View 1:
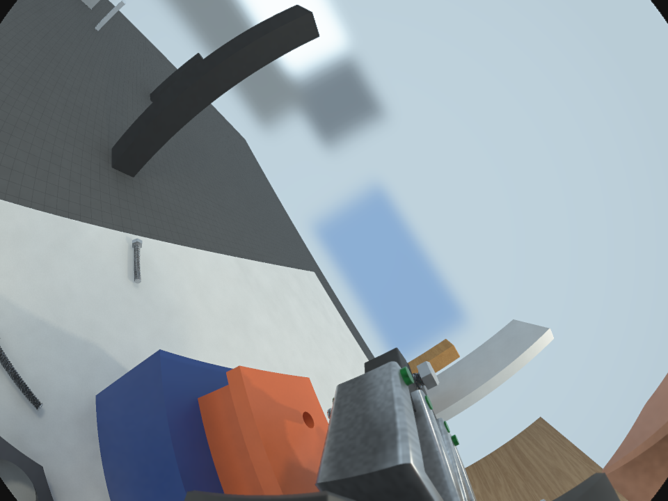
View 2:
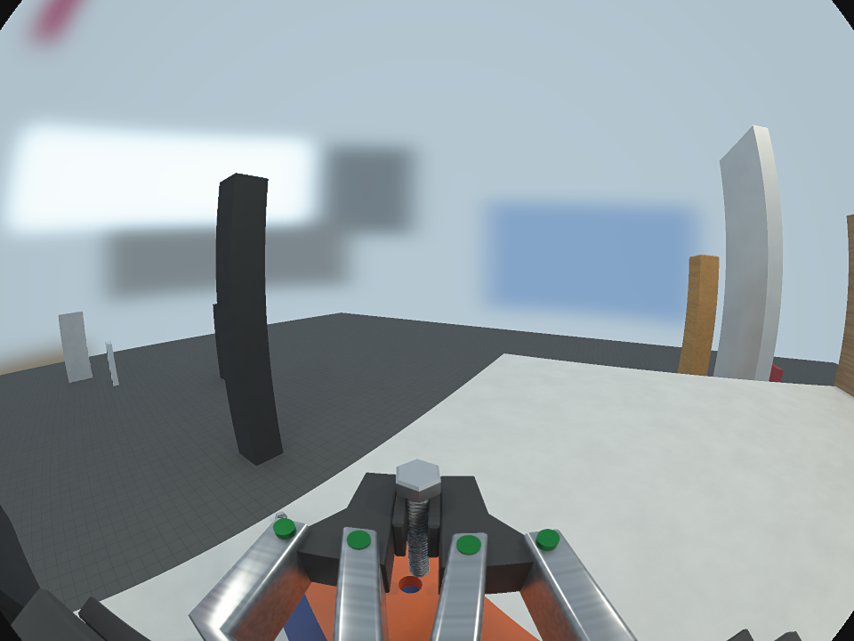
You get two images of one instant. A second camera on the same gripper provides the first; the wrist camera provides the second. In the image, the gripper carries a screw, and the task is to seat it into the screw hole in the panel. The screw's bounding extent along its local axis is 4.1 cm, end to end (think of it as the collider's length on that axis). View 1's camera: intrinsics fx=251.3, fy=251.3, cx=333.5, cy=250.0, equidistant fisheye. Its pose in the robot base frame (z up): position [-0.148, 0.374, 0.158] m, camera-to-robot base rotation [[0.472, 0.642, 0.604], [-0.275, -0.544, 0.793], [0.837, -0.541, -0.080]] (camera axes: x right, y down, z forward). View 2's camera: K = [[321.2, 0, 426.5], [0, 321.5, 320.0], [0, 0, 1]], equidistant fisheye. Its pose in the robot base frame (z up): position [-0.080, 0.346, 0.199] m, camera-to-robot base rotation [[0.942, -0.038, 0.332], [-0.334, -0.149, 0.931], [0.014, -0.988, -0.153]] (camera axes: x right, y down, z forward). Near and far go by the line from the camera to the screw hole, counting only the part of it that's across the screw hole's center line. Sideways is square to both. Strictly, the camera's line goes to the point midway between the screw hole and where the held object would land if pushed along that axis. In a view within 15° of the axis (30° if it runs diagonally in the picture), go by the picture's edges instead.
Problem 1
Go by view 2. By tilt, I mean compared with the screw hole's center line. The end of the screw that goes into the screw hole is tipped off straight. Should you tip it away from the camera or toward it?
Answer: toward
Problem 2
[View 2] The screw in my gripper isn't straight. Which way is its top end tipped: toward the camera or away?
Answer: Toward the camera.
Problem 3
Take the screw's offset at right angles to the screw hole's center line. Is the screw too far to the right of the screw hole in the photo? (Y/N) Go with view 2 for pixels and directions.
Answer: Y
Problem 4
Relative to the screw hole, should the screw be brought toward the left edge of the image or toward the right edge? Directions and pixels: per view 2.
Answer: It should be brought toward the left edge.
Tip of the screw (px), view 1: [331, 415]
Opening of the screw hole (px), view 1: [308, 420]
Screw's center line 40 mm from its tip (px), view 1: [430, 374]
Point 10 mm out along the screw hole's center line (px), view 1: [330, 411]
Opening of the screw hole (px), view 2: [410, 584]
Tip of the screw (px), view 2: [419, 569]
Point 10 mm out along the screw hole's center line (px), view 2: [409, 566]
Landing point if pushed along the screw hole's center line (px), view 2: [419, 584]
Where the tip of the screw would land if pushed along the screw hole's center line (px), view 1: [312, 423]
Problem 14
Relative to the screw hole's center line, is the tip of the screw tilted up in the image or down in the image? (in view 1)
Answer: Up
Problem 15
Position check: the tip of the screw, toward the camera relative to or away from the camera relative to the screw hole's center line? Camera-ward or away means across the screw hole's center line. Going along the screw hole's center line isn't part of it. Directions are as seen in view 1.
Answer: Away
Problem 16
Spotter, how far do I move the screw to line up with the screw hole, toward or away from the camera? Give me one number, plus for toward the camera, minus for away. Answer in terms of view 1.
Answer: +2.0 mm
